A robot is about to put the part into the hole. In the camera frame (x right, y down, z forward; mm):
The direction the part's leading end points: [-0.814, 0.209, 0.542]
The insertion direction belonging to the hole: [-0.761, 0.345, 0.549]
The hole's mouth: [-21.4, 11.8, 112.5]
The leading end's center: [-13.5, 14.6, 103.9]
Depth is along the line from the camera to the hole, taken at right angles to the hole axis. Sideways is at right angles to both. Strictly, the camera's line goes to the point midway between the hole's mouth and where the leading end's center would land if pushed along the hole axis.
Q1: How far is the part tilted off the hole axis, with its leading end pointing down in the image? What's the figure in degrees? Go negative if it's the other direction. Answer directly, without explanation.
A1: -8
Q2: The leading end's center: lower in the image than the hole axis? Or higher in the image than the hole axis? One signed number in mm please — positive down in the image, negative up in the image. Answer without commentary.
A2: 6.1
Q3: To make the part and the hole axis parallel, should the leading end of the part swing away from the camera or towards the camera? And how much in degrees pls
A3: away, 1 degree
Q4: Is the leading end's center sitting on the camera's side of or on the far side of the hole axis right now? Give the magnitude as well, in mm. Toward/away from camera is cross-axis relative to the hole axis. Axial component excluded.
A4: camera's side, 3.5 mm
